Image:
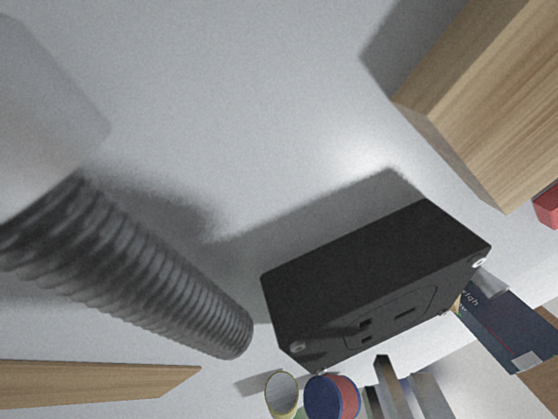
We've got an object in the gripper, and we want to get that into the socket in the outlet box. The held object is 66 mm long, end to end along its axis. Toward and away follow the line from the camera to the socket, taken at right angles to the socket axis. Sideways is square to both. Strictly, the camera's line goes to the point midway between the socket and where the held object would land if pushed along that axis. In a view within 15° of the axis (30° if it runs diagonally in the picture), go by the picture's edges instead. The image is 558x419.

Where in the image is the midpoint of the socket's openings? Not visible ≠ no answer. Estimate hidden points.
x=388, y=321
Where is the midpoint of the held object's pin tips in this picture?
x=398, y=374
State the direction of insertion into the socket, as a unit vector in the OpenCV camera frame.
[-0.30, -0.62, 0.72]
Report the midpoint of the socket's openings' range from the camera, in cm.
10.6 cm
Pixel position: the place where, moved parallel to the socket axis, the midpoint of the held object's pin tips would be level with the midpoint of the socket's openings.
x=374, y=334
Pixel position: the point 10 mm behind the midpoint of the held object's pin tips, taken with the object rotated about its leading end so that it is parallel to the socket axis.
x=419, y=408
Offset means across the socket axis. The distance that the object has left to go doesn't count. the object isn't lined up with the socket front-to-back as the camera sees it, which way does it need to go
forward, toward the camera
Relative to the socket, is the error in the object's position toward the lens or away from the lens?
Away from the lens
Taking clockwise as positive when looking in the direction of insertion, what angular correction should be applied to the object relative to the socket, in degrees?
-20°
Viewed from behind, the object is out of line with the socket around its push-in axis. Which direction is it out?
Clockwise
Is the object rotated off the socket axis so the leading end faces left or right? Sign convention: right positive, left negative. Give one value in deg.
10
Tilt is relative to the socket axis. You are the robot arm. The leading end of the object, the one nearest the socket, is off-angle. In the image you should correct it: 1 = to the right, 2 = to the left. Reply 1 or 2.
2
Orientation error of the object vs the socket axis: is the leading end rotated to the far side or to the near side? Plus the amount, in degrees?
19 degrees to the far side
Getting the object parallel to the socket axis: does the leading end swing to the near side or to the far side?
near side
